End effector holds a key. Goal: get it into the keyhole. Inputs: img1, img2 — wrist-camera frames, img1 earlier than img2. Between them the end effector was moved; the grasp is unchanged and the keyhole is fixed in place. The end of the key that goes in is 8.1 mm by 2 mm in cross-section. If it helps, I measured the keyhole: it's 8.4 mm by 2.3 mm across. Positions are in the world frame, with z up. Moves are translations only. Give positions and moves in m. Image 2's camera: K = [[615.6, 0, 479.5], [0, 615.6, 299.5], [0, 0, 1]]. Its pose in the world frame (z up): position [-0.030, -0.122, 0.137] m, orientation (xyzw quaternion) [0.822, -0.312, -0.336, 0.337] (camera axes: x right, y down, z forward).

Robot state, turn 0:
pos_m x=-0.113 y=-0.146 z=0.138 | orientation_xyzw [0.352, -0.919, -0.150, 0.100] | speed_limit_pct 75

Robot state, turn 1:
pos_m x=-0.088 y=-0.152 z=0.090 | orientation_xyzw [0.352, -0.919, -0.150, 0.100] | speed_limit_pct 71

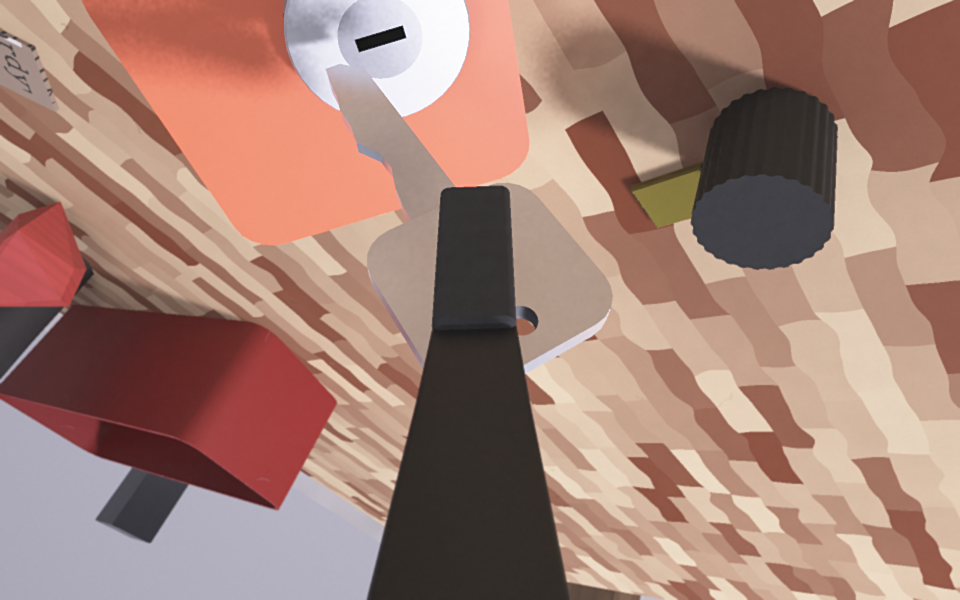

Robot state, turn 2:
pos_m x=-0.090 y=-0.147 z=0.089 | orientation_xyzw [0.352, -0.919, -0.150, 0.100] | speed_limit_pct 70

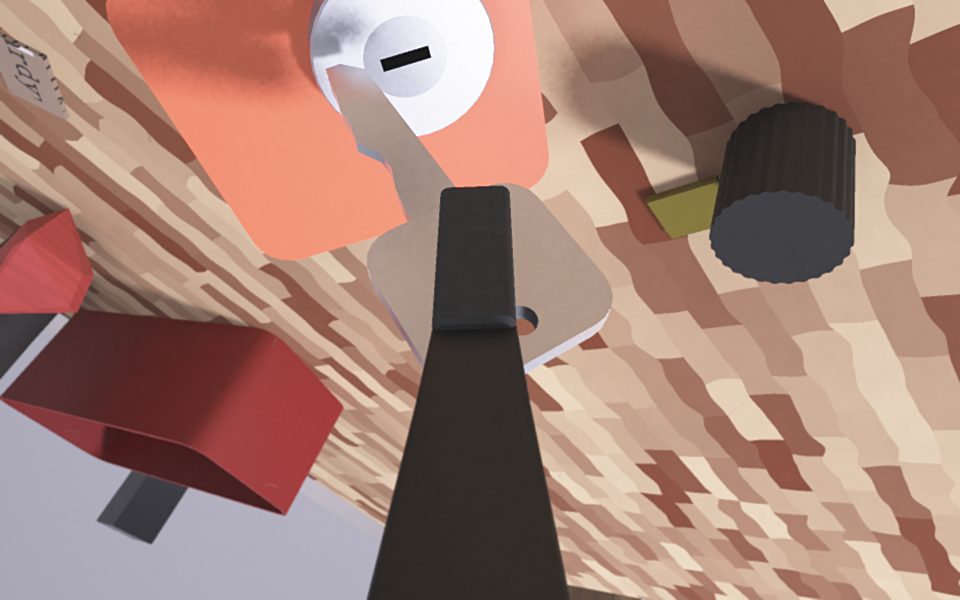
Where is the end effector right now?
x=-0.090 y=-0.147 z=0.089
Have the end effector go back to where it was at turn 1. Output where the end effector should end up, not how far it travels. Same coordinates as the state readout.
x=-0.088 y=-0.152 z=0.090
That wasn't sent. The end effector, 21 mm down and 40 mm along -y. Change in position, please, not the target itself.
x=0.000 y=-0.040 z=-0.021
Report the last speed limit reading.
70%
